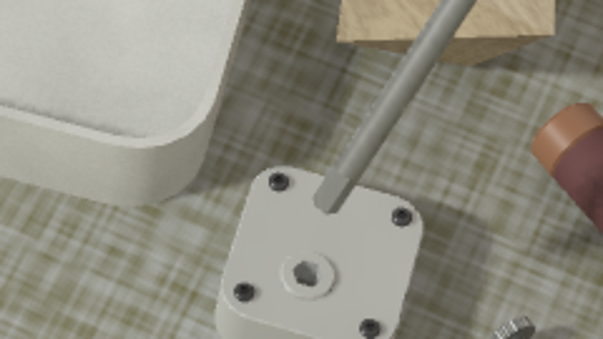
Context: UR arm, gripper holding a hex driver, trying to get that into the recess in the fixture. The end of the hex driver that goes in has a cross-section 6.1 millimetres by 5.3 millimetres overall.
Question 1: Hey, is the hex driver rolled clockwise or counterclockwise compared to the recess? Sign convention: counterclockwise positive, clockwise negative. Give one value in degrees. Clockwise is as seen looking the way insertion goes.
-15
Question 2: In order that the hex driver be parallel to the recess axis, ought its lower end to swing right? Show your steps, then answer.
Lower end at (323, 206)
50 mm back along its center line: (445, 21)
If it were straight, that would be at (357, 66)
The difference has a component of 75.6 px right
At about 5.13 px/mm, that's 75.6 / 5.13 = 14.7 mm
Its rear end leans asin(14.7 / 50) = 17° that way, so its lower end points left
Answer: yes
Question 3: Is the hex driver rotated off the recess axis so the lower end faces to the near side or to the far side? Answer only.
near side
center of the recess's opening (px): (308, 273)
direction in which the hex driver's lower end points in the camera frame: [-0.43, 0.76, 0.48]
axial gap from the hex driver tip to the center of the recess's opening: 25.0 mm
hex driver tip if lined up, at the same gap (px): (323, 210)
